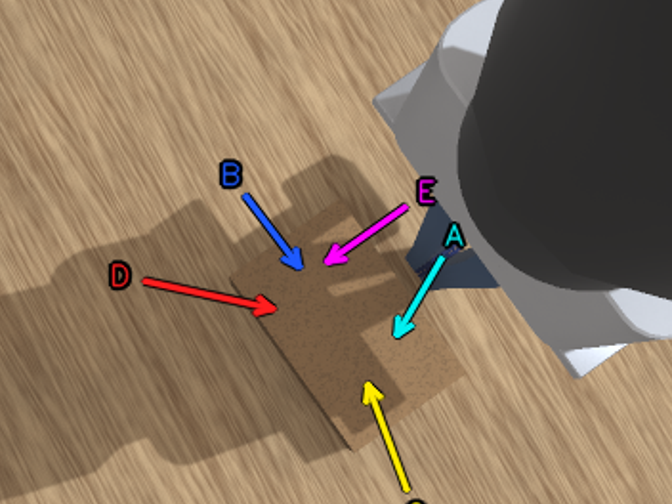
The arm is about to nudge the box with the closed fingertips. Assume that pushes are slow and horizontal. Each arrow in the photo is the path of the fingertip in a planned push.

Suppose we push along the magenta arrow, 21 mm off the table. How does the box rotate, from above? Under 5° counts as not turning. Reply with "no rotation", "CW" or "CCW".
CCW
